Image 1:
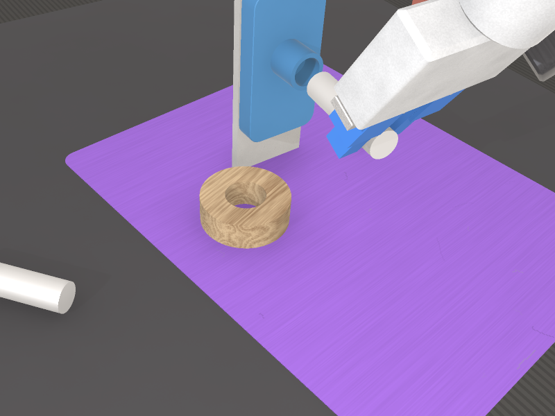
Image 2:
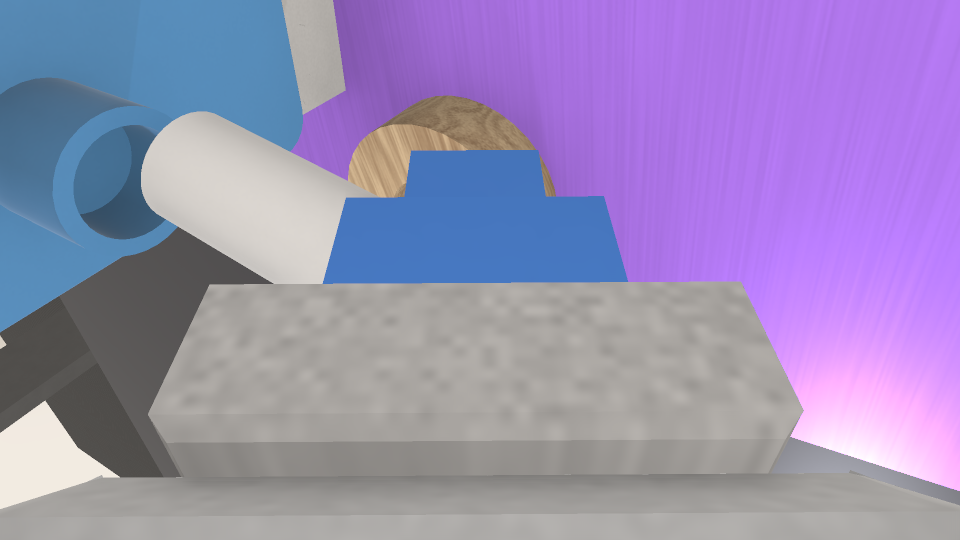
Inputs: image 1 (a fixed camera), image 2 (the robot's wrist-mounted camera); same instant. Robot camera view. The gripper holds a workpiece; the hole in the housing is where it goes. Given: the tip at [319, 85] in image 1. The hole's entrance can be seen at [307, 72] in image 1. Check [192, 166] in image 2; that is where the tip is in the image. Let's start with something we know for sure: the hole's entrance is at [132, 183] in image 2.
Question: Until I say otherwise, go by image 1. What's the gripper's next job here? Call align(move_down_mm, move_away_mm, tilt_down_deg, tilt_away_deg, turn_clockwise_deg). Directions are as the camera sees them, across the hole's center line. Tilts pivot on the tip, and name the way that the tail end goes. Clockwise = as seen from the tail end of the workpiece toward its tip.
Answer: align(-2.0, -6.1, -5, 7, 0)
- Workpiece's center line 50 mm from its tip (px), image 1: [363, 125]
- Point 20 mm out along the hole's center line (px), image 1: [327, 86]
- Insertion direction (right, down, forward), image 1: [-0.58, -0.56, 0.58]
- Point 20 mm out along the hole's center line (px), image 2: [216, 218]
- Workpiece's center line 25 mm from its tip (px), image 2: [308, 230]
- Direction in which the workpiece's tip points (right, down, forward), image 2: [-0.84, -0.44, 0.31]
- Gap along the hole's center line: 9.6 mm
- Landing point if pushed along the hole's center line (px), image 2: [153, 152]
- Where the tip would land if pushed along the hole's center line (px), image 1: [310, 78]

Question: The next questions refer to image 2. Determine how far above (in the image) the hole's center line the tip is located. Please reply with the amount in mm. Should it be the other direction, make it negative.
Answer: 6.3

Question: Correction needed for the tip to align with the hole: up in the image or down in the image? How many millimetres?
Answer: Down, 6.3 mm
